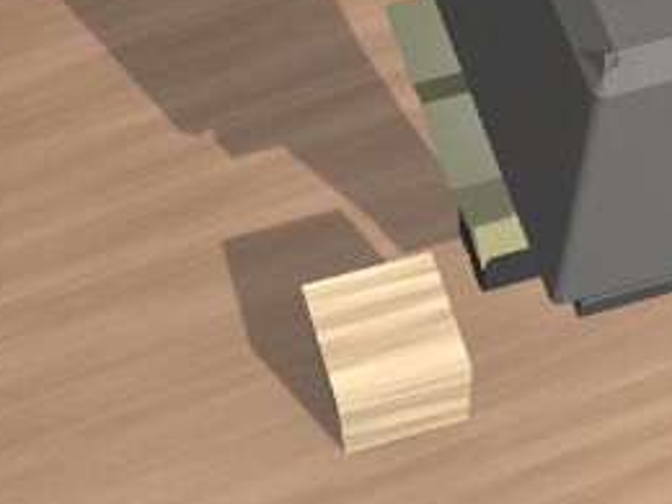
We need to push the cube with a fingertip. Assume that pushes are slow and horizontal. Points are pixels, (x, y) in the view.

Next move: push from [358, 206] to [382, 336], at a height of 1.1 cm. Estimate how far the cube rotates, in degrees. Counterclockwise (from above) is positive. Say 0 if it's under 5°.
0
